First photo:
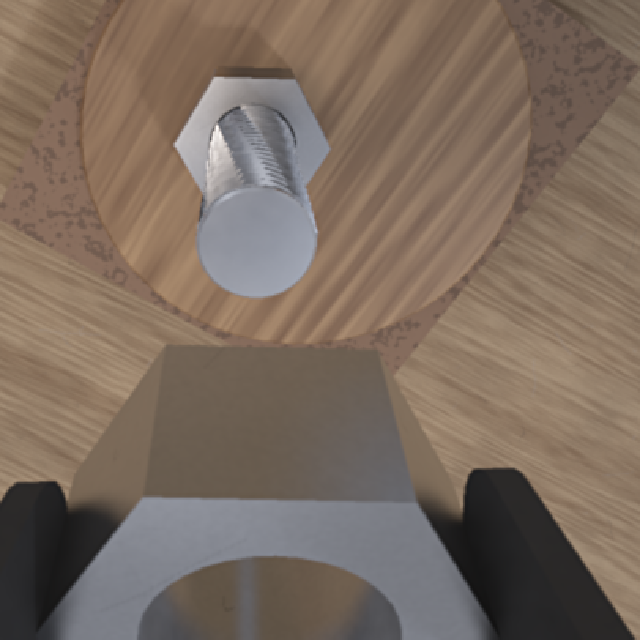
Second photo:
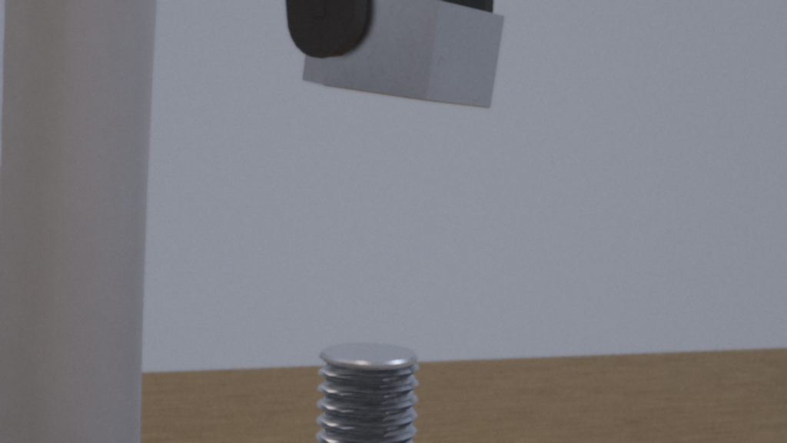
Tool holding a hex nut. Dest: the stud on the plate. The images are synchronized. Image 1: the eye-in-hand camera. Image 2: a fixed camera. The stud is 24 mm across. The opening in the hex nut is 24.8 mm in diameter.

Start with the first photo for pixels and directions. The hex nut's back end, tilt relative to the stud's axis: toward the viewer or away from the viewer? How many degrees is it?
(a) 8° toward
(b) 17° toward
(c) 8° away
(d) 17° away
c
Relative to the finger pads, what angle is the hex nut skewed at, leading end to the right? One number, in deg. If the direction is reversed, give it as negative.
0
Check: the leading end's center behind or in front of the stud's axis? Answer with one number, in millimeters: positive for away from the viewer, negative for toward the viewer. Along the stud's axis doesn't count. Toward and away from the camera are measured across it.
5.0
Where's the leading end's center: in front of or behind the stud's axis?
Behind
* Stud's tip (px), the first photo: [256, 245]
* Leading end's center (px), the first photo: [264, 476]
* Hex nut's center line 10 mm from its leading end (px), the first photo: [266, 548]
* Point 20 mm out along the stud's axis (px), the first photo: [258, 291]
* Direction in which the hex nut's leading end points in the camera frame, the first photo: [0.00, -0.49, 0.87]
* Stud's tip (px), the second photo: [369, 351]
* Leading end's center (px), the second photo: [394, 94]
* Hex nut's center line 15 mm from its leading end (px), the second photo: [403, 27]
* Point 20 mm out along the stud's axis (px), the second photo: [371, 266]
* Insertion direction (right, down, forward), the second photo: [-0.03, 1.00, 0.06]
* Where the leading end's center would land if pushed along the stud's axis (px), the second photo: [385, 355]
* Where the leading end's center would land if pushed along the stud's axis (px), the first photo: [256, 269]
